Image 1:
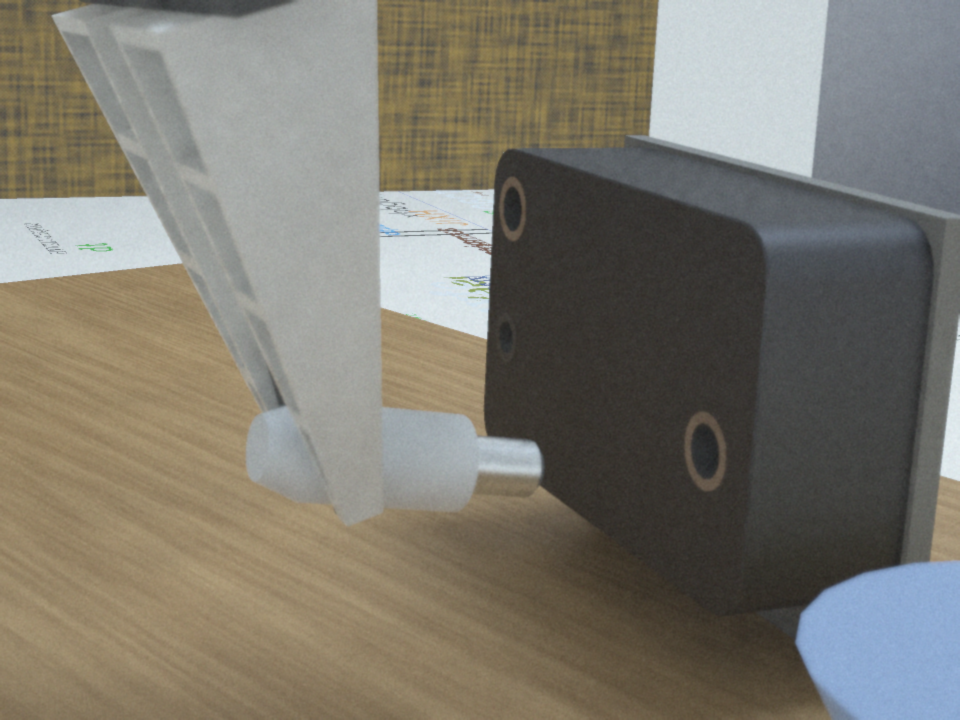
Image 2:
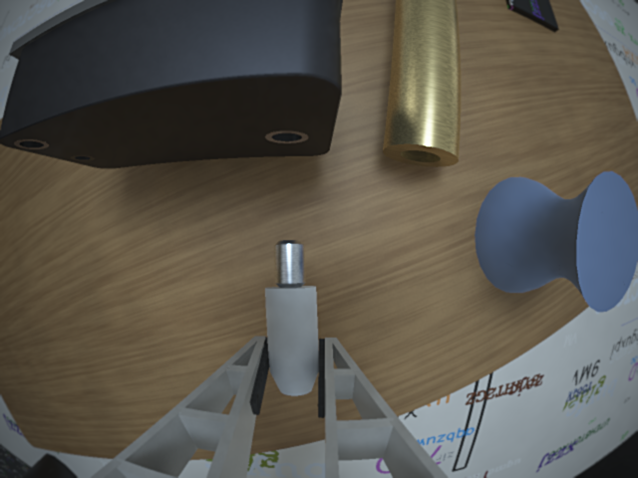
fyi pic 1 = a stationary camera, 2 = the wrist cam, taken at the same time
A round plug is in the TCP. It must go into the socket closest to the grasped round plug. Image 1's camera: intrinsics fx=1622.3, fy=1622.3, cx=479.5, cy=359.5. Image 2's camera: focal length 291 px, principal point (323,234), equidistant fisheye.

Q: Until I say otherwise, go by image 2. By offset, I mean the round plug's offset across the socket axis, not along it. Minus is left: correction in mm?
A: -0.9 mm
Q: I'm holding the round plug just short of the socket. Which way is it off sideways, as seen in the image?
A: Right.
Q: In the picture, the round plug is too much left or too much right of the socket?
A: Too much right
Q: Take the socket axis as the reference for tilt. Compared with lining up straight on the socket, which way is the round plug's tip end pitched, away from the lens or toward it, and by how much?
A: Away from the lens, 10°
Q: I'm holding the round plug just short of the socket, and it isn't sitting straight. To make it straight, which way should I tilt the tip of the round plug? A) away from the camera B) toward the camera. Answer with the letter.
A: B
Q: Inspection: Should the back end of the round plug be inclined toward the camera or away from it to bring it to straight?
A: The back end should be inclined 10° away from the camera.
